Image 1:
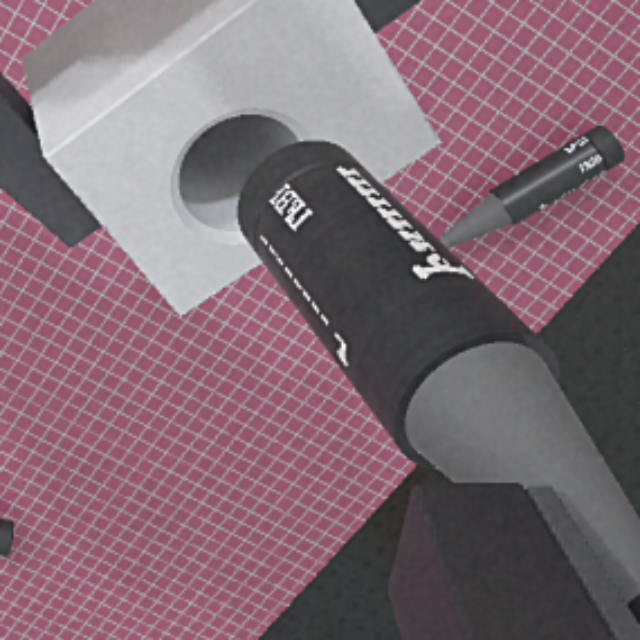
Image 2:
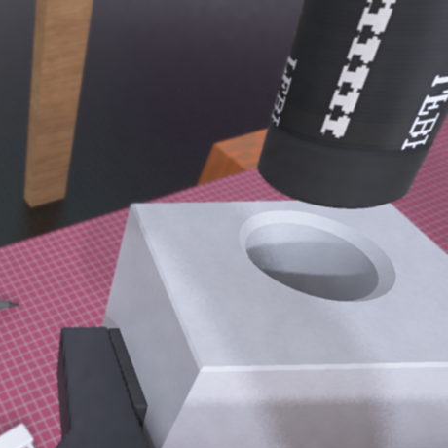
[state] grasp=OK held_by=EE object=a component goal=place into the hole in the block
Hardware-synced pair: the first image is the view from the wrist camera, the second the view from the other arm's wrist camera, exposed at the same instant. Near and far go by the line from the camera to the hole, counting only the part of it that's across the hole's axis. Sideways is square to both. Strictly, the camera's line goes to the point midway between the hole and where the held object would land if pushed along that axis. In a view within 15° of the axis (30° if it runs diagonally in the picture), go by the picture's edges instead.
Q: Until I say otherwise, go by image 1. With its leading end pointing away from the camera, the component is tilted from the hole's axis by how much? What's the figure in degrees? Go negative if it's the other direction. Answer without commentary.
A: -4

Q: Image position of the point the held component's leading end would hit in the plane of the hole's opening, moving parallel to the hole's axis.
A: (269, 155)

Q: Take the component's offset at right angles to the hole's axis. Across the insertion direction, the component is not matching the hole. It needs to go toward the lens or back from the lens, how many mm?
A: Back from the lens, 1 mm.

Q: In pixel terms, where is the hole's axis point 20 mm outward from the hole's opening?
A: (278, 239)

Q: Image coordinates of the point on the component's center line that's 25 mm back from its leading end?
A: (375, 287)

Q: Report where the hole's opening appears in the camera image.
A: (244, 178)

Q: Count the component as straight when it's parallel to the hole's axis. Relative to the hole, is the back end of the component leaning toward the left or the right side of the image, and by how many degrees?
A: Toward the right side, 5 degrees

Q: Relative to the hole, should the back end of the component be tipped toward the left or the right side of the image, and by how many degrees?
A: Toward the left side, 5 degrees

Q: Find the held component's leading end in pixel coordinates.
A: (296, 196)

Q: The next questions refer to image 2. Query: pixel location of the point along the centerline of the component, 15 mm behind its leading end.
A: (368, 72)

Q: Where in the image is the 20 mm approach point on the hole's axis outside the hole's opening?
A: (379, 142)

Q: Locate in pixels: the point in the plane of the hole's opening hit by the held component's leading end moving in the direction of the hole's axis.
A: (285, 255)

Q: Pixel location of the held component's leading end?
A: (326, 179)

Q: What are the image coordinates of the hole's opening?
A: (313, 251)

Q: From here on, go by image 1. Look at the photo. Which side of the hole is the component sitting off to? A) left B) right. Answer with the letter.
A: B

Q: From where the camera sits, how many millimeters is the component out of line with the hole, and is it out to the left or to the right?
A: 5 mm, to the right
